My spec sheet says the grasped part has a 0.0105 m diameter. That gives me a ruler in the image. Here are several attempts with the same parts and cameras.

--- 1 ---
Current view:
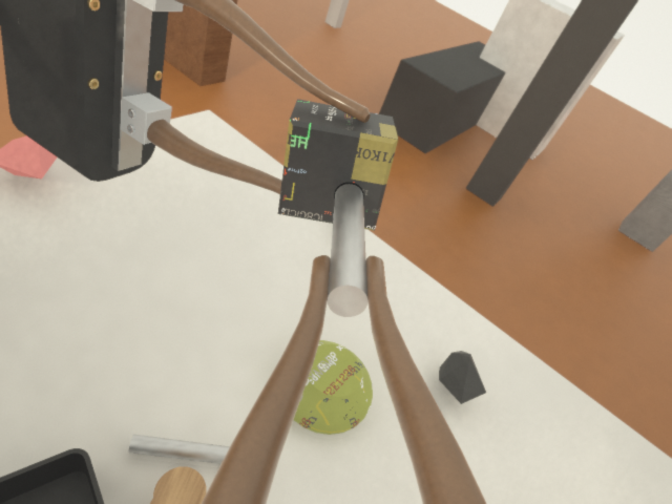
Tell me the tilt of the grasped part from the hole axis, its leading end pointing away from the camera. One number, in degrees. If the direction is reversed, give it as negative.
0.0

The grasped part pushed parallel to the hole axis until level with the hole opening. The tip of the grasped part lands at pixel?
(349, 195)

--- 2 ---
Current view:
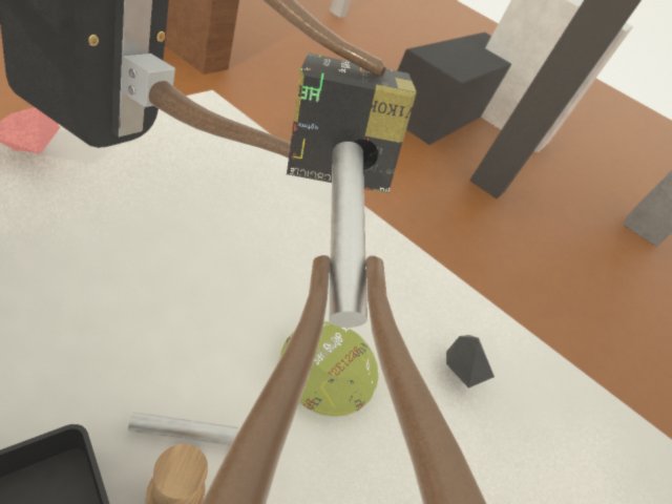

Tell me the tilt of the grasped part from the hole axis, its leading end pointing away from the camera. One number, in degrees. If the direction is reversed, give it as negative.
-24.2

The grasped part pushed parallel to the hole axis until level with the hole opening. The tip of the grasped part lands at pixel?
(347, 149)

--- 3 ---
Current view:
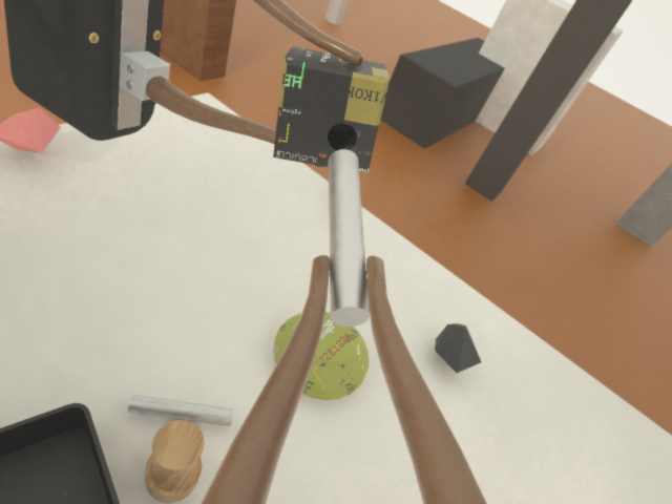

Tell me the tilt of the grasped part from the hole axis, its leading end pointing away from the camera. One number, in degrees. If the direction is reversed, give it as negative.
-19.8

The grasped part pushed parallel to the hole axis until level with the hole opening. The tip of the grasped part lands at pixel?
(344, 142)

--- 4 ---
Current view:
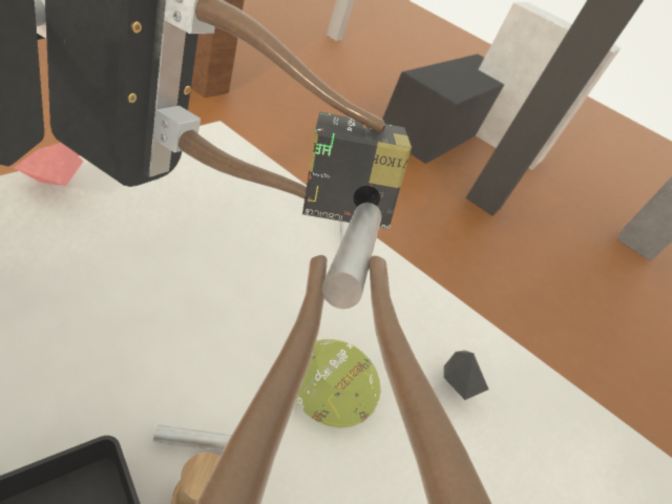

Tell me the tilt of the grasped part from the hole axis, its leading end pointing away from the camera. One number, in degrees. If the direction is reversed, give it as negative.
9.3

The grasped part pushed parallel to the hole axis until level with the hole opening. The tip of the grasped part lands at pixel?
(366, 194)

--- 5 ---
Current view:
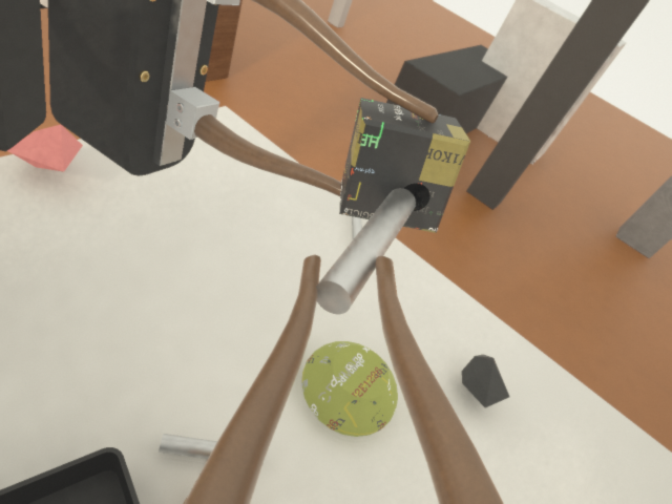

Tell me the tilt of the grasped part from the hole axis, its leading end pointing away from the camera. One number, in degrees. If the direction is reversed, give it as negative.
6.5

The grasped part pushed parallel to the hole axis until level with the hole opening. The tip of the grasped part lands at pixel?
(401, 199)
